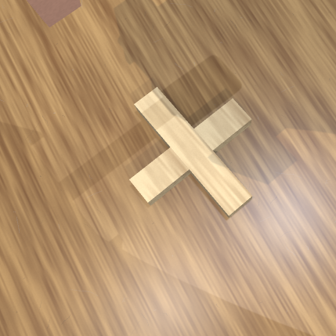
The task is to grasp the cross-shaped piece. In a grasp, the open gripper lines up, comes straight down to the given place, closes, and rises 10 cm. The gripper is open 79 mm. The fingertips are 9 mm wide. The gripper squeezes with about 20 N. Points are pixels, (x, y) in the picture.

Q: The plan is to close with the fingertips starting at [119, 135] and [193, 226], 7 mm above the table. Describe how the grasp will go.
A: It's held firmly, and lifts cleanly.
